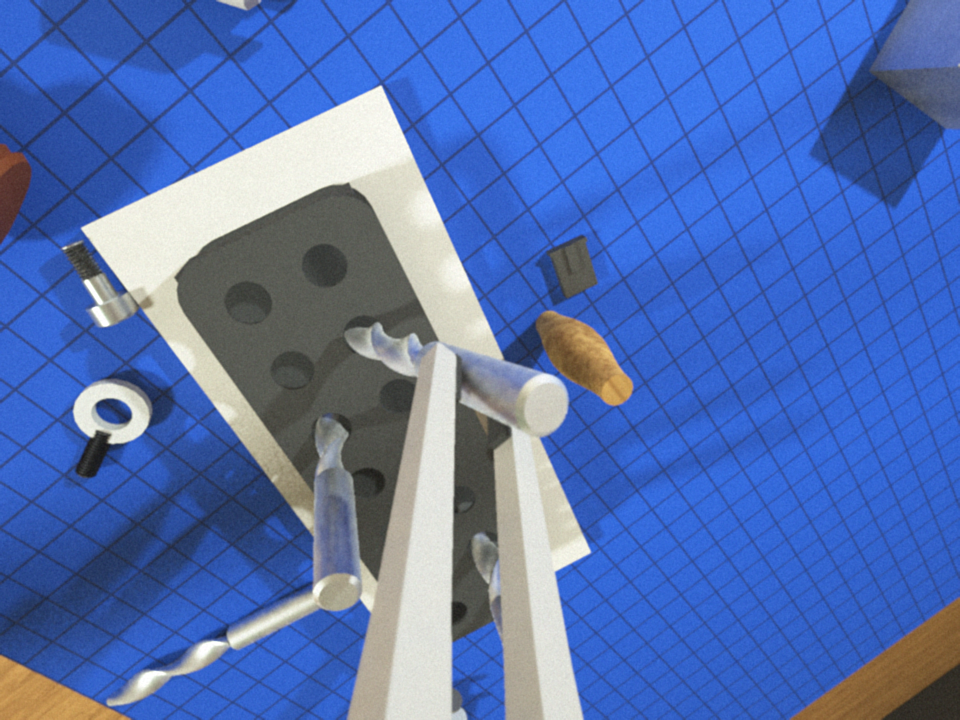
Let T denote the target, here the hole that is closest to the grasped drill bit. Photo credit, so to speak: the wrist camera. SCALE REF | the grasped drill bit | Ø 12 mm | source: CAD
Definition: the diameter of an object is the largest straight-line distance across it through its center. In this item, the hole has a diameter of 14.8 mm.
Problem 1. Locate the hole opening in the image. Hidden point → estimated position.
(364,335)
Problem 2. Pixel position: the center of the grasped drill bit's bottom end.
(360,335)
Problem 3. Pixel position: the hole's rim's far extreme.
(367,354)
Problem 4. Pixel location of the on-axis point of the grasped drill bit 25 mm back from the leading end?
(385,345)
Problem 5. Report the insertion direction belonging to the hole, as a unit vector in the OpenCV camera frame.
[-0.24, -0.39, 0.89]
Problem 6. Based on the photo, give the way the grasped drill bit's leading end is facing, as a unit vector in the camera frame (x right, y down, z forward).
[-0.48, -0.16, 0.86]
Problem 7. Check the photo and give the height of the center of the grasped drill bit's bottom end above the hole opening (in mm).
4.1
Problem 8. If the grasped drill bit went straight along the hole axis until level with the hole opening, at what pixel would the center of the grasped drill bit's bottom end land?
(360,331)
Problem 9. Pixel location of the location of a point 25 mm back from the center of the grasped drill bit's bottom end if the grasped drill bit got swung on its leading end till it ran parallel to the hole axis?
(366,363)
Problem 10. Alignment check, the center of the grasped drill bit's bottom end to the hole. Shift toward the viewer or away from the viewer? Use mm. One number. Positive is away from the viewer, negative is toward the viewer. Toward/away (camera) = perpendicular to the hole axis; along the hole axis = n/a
1.7
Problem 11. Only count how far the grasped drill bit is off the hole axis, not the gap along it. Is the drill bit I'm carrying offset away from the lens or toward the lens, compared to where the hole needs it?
It's offset toward the lens.
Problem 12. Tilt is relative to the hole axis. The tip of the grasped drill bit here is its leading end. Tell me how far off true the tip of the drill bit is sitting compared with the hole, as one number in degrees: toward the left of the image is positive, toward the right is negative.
16°
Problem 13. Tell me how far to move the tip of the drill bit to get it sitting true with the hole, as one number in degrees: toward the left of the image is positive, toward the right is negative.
-16°
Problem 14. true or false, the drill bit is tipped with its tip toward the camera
false
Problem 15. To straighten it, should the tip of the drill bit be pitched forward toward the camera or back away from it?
The tip should be pitched forward toward the camera.
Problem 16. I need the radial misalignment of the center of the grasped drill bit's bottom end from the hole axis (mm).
2.1
